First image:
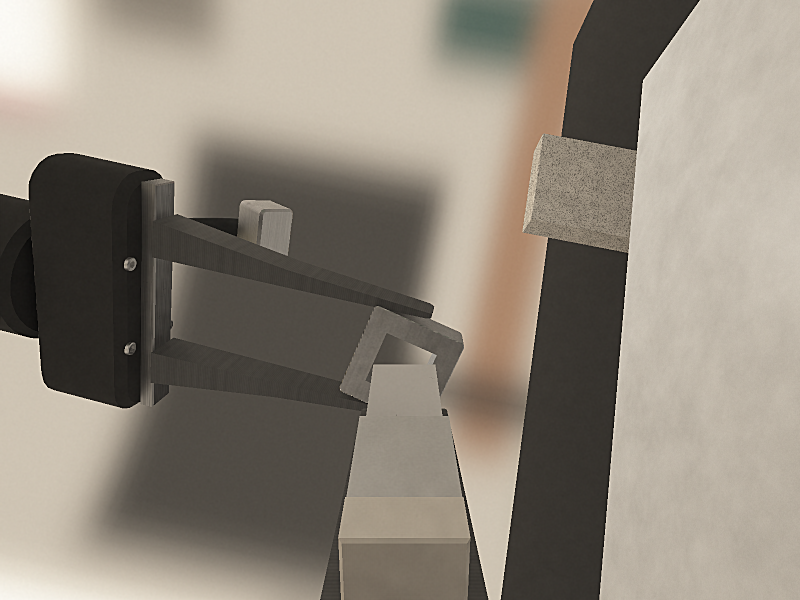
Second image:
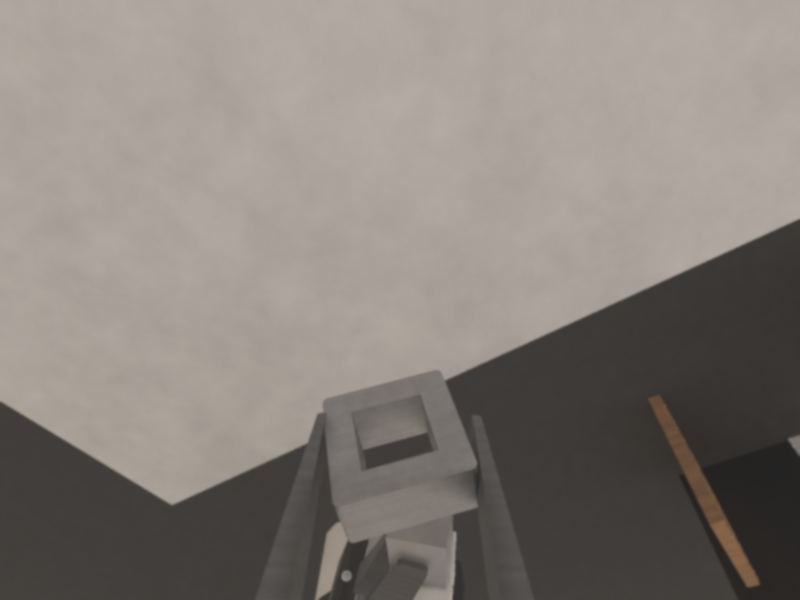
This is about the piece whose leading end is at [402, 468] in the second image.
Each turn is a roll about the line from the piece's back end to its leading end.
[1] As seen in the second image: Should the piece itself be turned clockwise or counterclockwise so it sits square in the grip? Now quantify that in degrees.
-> Clockwise, 12°
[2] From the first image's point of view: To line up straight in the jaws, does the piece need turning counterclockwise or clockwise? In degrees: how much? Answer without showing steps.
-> Counterclockwise, 12°
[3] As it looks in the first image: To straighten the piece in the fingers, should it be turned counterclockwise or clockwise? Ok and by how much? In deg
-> Counterclockwise, 12°
